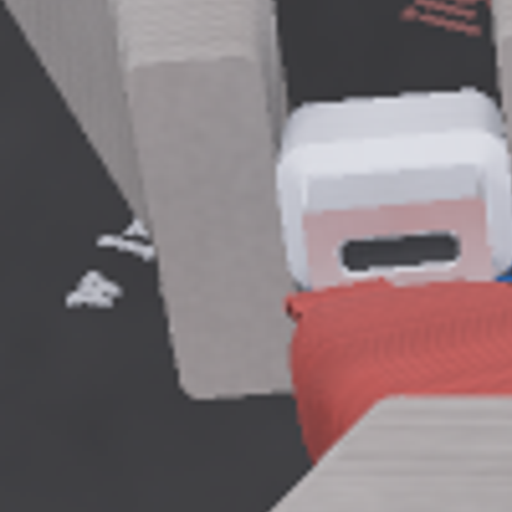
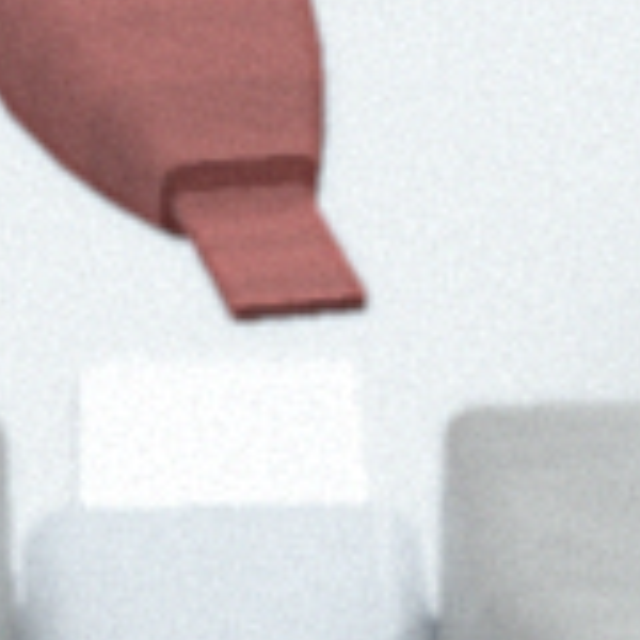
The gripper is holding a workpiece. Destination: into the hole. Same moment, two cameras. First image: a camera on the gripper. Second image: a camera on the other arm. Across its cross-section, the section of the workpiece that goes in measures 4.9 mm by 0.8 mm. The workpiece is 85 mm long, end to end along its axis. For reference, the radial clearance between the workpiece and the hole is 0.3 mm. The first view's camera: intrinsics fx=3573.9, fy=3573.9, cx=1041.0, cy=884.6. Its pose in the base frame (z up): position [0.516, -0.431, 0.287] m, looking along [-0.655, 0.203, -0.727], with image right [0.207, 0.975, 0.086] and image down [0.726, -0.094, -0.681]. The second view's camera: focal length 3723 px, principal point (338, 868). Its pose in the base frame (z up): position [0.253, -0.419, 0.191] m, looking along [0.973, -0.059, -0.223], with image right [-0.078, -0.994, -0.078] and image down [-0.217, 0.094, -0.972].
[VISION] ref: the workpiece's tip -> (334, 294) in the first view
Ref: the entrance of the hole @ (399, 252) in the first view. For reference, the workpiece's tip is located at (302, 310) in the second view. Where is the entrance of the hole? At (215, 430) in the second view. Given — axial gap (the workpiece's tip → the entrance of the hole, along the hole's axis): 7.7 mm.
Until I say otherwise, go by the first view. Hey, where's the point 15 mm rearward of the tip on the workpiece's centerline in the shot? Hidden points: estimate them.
(410, 358)
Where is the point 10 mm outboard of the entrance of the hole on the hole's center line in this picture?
(399, 296)
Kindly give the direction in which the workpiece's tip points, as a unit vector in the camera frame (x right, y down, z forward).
[-0.39, -0.33, 0.86]
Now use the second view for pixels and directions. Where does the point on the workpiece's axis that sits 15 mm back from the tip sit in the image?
(191, 110)
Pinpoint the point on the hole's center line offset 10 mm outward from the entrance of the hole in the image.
(209, 274)
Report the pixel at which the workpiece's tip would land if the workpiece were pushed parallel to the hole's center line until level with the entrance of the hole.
(311, 431)
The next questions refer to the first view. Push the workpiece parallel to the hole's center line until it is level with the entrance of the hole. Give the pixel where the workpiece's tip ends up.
(336, 260)
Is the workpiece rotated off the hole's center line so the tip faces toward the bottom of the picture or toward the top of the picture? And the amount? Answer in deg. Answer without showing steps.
1° down
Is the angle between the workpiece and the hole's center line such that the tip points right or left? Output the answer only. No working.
Left
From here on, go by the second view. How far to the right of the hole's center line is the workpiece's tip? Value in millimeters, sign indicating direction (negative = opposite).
3.1
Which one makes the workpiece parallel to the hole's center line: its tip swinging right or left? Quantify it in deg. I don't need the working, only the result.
13° left
